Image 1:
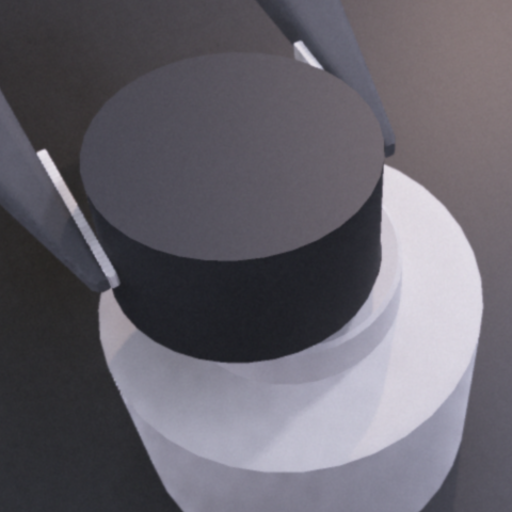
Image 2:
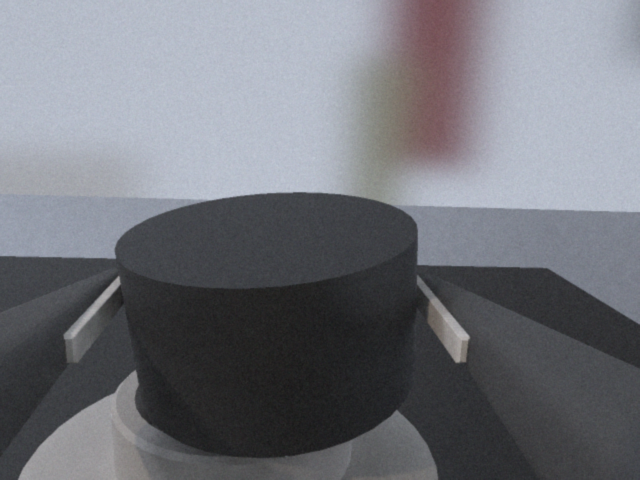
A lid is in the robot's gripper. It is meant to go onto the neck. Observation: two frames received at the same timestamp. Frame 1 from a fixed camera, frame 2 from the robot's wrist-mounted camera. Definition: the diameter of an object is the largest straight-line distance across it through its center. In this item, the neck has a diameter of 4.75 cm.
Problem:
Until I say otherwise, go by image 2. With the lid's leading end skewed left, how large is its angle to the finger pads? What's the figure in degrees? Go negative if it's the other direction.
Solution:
-5
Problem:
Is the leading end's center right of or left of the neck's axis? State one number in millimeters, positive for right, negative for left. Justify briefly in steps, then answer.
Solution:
Leading end at (279, 365), neck at (236, 386)
Gap along the axis ≈ 5.0 mm
Pushed straight on, it lands at (279, 388)
Its miss has a component of 42.4 px right
Scale that way ≈ 5.0 px/mm
Offset = 42.4 / 5.0 = 8.5 mm
So: 8.5
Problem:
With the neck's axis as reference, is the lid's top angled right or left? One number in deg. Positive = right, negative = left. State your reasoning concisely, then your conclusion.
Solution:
Leading end at (279, 365)
20 mm back along its center line: (272, 272)
If it were straight, that would be at (281, 268)
The difference has a component of 9.5 px left
At about 5.32 px/mm, that's 9.5 / 5.32 = 1.8 mm
Its top leans asin(1.8 / 20) = 5° that way, so its leading end points right
So: -5
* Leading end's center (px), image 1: (245, 254)
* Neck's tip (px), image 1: (286, 252)
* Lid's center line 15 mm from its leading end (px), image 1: (239, 201)
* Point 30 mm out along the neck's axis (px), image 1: (274, 158)
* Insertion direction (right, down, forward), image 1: [-0.02, 0.52, 0.85]
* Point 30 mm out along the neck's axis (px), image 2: (236, 241)
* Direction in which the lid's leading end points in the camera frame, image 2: [0.04, 0.94, 0.33]
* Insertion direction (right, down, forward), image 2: [-0.04, 0.97, 0.24]
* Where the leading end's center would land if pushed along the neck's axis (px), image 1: (248, 268)
